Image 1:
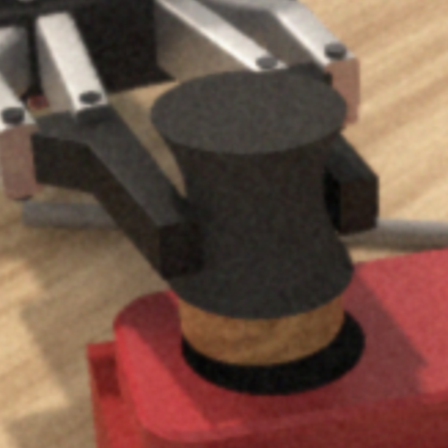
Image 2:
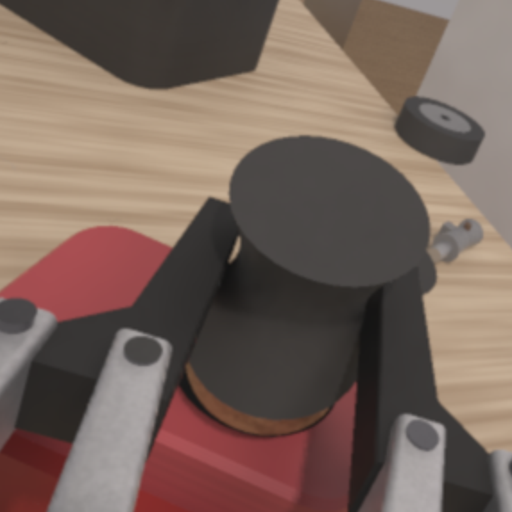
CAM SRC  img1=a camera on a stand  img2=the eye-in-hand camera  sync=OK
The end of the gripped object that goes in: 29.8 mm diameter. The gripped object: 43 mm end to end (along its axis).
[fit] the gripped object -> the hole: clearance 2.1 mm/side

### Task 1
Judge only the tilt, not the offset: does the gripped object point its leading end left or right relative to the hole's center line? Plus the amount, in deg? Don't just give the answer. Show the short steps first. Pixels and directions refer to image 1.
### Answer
Leading end at (262, 325)
30 mm back along its center line: (252, 176)
If it were straight, that would be at (258, 183)
The difference has a component of 5.6 px left
At about 5.7 px/mm, that's 5.6 / 5.7 = 1.0 mm
Its top leans asin(1.0 / 30) = 2° that way, so its leading end points right
Answer: Right, 2°
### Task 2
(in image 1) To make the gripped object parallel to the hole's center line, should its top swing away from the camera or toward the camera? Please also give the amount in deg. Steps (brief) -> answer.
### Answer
Leading end at (262, 325)
30 mm back along its center line: (252, 176)
If it were straight, that would be at (258, 183)
The difference has a component of 7.4 px away from the camera
At about 2.72 px/mm, that's 7.4 / 2.72 = 2.7 mm
Its top leans asin(2.7 / 30) = 5° that way, so its leading end points toward the camera
Answer: Toward, 5°
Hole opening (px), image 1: (273, 341)
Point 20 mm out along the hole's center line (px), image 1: (270, 248)
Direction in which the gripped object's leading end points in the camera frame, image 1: [0.05, 0.90, 0.43]
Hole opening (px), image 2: (259, 364)
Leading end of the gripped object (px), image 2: (263, 369)
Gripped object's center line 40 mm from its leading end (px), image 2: (330, 213)
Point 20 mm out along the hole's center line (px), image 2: (291, 287)
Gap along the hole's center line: 1.9 mm
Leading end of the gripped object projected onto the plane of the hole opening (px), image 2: (260, 376)
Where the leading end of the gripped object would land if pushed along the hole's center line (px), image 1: (263, 334)
